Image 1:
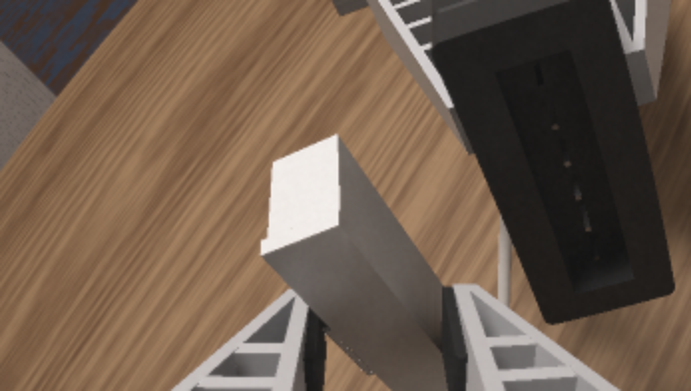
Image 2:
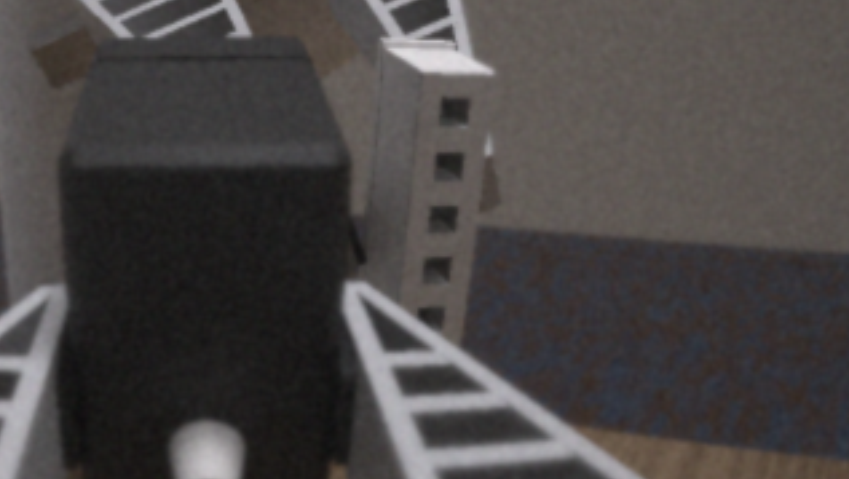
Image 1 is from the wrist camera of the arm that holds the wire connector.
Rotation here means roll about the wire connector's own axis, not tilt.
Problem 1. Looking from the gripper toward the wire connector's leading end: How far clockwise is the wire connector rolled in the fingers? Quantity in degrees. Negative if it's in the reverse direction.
-25

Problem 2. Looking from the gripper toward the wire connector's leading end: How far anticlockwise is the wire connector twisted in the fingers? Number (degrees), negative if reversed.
25

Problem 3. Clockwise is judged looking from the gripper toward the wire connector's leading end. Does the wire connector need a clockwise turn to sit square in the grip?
yes
